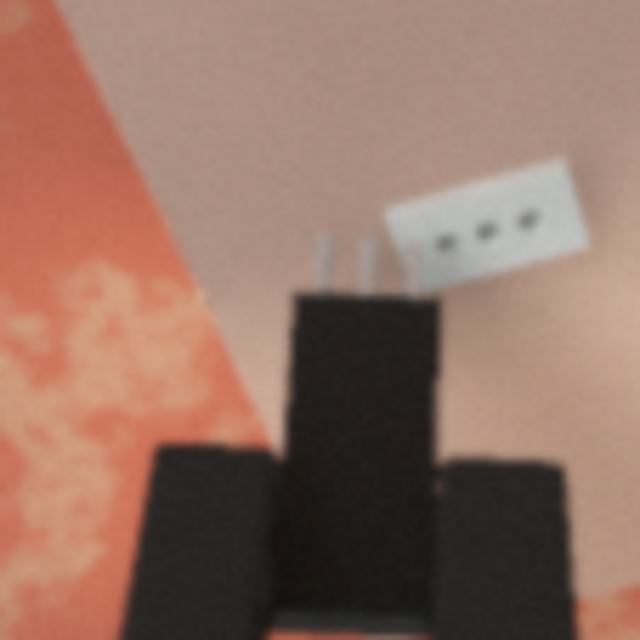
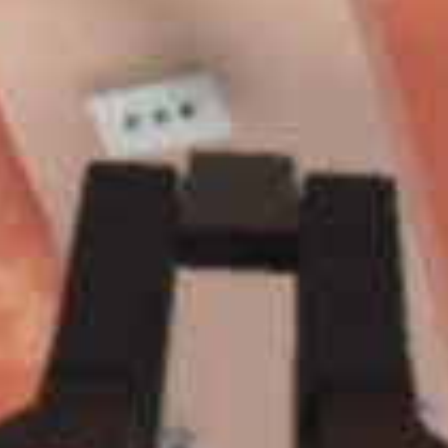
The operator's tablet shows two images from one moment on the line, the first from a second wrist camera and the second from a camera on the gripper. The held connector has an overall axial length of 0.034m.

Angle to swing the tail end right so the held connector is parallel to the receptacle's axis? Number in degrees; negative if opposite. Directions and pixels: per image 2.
-2

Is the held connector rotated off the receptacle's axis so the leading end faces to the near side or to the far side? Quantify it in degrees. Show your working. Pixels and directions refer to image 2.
Leading end at [241, 155]
30 mm back along its center line: [237, 237]
If it were straight, that would be at [196, 312]
The difference has a component of 75.2 px to the near side
At about 8.27 px/mm, that's 75.2 / 8.27 = 9.1 mm
Its tail end leans asin(9.1 / 30) = 18° that way, so its leading end points to the far side
Answer: 18° to the far side

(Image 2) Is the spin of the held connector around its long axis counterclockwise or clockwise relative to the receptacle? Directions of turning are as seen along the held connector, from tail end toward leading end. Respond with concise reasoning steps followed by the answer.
Across its leading end, its midline runs from [205, 153] to [278, 157]
Matched to the receptacle, that would run from [207, 164] to [276, 146]
So it's rolled about 18° clockwise
Answer: clockwise

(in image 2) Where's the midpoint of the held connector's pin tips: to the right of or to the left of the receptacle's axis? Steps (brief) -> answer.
Leading end at [241, 155], receptacle at [158, 117]
Gap along the axis ≈ 3.3 mm
Pushed straight in, it lands at [246, 140]
Its miss has a component of 90.1 px right
Scale that way ≈ 8.62 px/mm
Offset = 90.1 / 8.62 = 10.5 mm
Answer: right
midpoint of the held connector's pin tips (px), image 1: [369, 242]
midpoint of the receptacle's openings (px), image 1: [489, 233]
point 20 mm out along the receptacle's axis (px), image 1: [526, 396]
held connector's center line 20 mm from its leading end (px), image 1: [359, 459]
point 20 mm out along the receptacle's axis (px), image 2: [122, 209]
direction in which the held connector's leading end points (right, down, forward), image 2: [0.09, -0.37, 0.92]
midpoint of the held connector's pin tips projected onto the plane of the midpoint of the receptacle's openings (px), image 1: [365, 217]

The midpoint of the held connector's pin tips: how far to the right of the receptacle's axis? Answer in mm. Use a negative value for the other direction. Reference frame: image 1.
-9.7

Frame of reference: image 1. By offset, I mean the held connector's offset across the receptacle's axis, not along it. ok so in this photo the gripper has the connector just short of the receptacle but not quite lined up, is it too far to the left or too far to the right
too far to the left

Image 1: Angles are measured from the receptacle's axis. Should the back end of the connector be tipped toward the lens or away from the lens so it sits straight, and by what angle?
Toward the lens, 15°

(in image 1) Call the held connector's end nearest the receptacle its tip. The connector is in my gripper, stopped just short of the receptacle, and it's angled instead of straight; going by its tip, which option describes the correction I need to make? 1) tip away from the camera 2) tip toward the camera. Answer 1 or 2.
1
